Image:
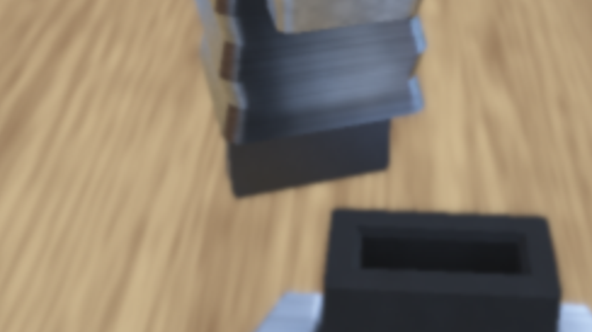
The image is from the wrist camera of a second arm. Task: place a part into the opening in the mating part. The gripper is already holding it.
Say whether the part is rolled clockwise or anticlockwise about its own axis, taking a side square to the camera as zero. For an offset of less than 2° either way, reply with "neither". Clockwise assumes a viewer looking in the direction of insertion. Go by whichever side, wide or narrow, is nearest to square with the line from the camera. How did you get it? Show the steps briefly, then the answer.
Across its tip, its midline runs from (233, 188) to (380, 160)
Square to the camera, that would run from (232, 176) to (384, 171)
So it's rolled about 13° anticlockwise
So: anticlockwise
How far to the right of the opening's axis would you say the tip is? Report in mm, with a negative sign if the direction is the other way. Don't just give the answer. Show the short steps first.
Tip at (308, 174), opening at (440, 249)
Gap along the axis ≈ 9.9 mm
Pushed straight in, it lands at (310, 263)
Its miss has a component of 129.9 px to the left
Scale that way ≈ 10.97 px/mm
Offset = 129.9 / 10.97 = 11.8 mm
So: -11.8
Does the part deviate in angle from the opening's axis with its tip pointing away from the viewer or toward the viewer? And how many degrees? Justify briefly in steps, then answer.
If it were straight, the part would be seen about 51° from end-on
It's seen about 51° from end-on
Its tail end leans 51 - 51 = 0°
So: 0°
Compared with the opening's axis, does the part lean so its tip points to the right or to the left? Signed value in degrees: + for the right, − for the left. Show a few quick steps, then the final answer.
Tip at (308, 174)
10 mm back along its center line: (306, 75)
If it were straight, that would be at (306, 75)
The difference has a component of 0.0 px to the left
At about 12.19 px/mm, that's 0.0 / 12.19 = 0.0 mm
Its tail end leans asin(0.0 / 10) = 0° that way
So: 0
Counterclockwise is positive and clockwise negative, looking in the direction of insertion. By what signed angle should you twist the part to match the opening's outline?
-20°
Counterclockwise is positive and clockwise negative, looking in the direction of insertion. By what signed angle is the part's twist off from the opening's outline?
+20°
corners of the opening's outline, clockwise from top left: (361, 230), (518, 237), (523, 269), (359, 262)
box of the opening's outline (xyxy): [359, 230, 523, 269]
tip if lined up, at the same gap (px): (445, 162)
